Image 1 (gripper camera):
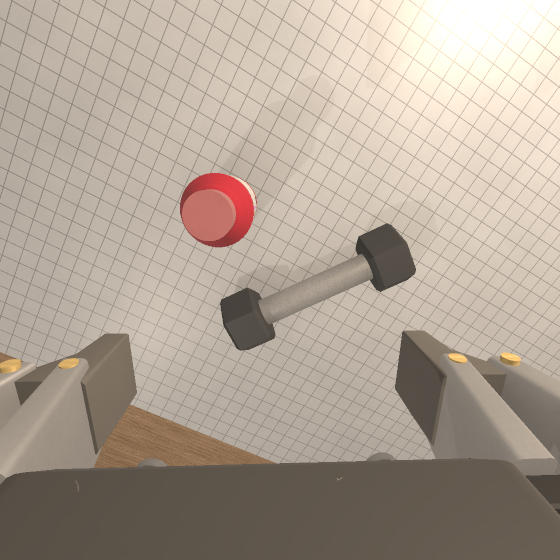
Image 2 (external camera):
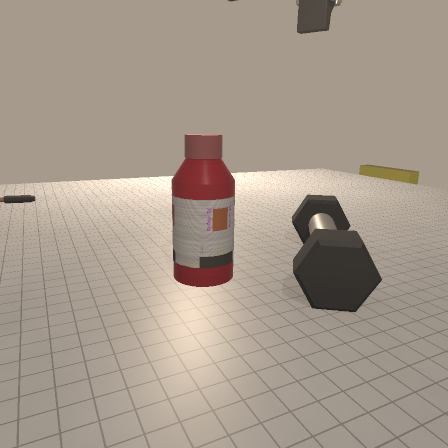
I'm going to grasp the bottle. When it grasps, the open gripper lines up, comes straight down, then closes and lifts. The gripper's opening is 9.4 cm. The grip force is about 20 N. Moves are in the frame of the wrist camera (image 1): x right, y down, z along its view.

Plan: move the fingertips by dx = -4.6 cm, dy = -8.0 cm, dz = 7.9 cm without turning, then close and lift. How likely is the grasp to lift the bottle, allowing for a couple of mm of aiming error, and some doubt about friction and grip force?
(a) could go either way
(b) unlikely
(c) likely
c

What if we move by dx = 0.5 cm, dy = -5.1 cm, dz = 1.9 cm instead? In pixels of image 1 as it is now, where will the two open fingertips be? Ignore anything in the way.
(166, 226) and (392, 227)

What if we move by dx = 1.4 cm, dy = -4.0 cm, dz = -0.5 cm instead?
(168, 247) and (444, 247)
